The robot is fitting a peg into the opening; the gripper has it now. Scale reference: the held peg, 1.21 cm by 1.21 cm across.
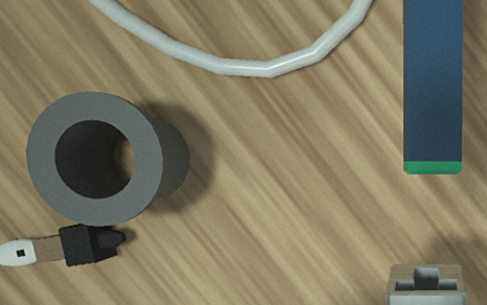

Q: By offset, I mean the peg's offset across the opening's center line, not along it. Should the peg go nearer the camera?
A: Yes

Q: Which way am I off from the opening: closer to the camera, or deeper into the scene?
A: Deeper into the scene.

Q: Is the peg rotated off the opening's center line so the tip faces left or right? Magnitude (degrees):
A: 0°

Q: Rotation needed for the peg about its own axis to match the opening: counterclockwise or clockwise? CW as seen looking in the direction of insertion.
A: Clockwise

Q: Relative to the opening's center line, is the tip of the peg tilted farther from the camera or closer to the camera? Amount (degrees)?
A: 10° closer

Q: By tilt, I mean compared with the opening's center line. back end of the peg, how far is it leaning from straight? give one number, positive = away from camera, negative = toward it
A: +10°
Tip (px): [426, 174]
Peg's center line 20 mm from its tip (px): [426, 84]
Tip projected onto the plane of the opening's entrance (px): [426, 274]
